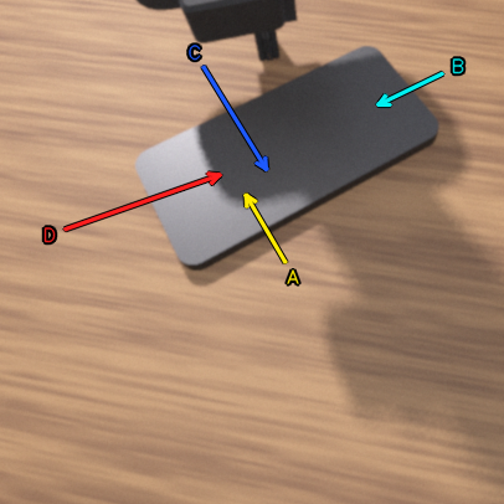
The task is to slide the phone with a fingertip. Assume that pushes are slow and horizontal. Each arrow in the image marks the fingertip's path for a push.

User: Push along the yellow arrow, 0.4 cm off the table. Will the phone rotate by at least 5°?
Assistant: Yes.
